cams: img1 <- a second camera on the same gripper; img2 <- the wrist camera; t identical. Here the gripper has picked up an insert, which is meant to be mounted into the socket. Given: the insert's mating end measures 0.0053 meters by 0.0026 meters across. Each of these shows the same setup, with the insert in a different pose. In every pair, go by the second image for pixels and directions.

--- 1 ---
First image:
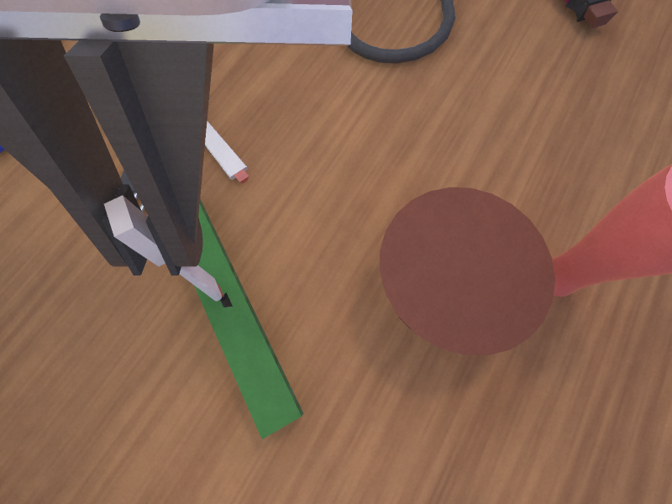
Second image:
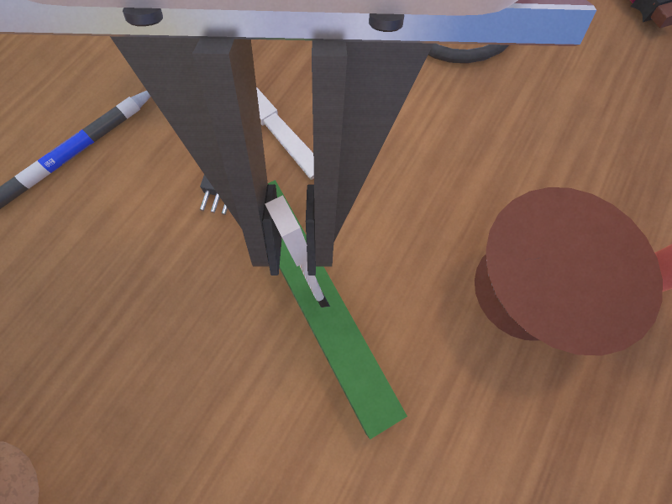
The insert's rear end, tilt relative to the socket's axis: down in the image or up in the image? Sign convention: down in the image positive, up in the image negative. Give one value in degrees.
-2.8
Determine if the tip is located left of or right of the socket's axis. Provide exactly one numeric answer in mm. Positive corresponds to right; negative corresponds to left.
-2.2
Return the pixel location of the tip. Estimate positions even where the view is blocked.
(316, 292)
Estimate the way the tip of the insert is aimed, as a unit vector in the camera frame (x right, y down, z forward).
[0.08, 0.37, 0.93]

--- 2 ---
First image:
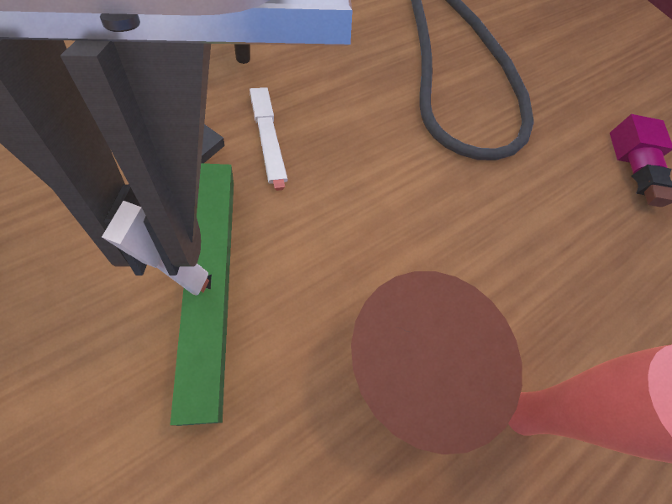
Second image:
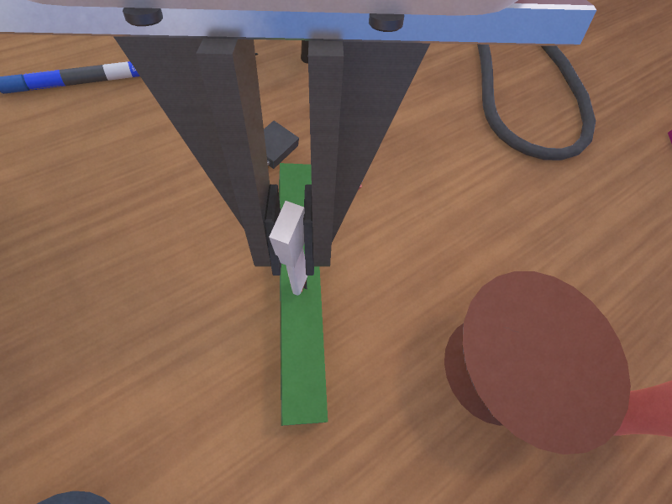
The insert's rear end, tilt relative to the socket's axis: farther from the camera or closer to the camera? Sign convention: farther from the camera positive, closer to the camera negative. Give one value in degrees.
-8.1
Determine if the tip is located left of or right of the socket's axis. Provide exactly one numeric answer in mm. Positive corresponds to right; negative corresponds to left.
-0.3
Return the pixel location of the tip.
(301, 285)
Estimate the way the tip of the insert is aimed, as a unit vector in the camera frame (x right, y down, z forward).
[-0.04, 0.31, 0.95]

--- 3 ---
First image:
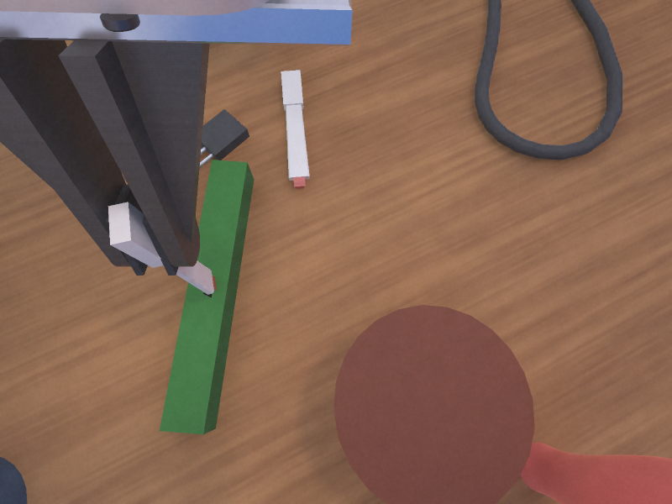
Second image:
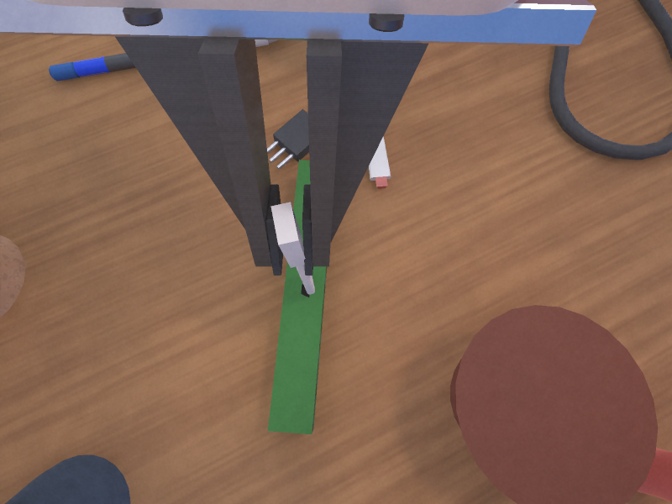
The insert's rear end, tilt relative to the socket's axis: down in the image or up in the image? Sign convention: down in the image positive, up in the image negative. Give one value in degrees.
0.4
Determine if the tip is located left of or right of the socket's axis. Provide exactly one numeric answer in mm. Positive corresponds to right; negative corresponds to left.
1.7
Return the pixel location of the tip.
(310, 284)
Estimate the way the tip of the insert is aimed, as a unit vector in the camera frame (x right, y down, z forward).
[0.03, 0.30, 0.95]
